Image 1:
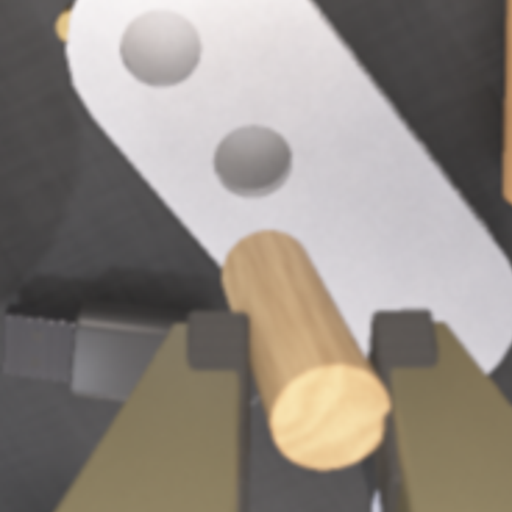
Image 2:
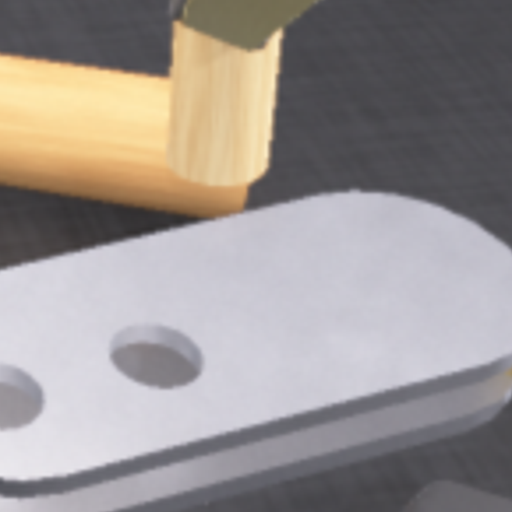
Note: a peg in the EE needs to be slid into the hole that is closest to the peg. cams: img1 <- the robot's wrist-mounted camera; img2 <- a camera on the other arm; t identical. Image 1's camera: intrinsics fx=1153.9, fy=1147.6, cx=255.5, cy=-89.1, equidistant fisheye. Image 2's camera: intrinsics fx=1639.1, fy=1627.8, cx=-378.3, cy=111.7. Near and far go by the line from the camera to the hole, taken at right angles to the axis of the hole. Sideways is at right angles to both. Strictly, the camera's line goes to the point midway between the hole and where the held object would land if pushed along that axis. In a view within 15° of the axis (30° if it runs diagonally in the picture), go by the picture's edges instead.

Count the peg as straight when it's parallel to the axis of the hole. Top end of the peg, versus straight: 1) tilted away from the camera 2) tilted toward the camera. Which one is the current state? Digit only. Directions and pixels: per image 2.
1
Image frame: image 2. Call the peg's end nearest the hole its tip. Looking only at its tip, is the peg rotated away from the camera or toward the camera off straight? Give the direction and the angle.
Toward the camera, 4.8°
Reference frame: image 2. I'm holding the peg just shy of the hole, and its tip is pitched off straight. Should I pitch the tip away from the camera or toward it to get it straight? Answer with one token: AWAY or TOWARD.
AWAY
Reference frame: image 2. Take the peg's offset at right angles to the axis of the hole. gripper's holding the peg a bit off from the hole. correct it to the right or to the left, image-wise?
to the left
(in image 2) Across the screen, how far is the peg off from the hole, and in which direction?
2.3 mm to the right
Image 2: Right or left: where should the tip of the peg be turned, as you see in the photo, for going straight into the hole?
left
